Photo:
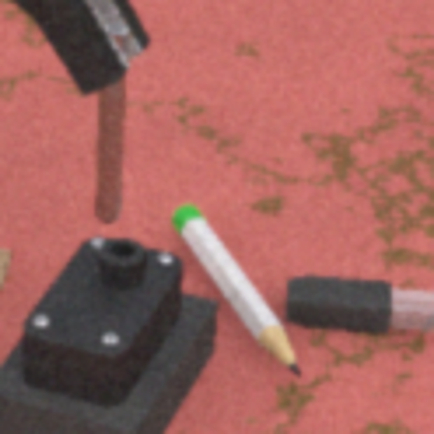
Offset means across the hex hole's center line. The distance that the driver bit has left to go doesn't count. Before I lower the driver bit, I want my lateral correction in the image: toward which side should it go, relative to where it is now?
The right.
